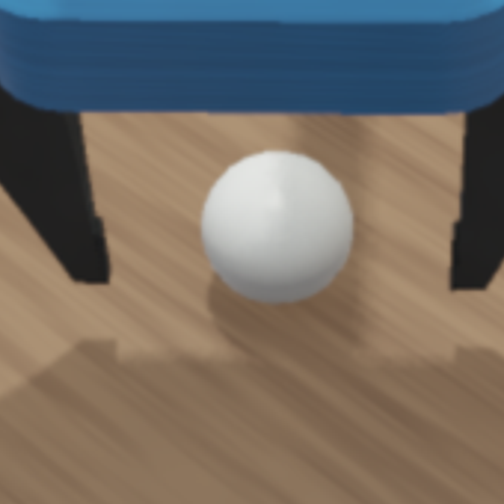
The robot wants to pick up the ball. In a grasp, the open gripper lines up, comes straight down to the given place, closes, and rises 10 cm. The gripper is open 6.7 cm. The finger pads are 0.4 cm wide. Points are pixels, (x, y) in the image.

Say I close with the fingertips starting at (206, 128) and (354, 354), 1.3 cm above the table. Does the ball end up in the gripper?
Yes.
